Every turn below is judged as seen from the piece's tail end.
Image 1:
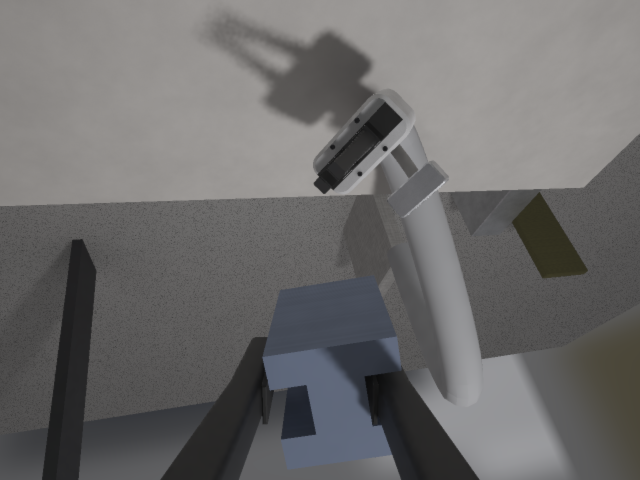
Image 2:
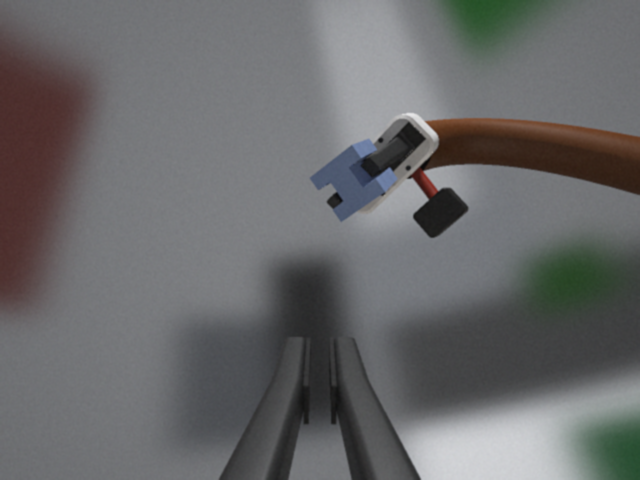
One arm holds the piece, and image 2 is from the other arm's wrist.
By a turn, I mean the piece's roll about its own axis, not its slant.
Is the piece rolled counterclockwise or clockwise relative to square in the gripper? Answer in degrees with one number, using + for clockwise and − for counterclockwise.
-9.6
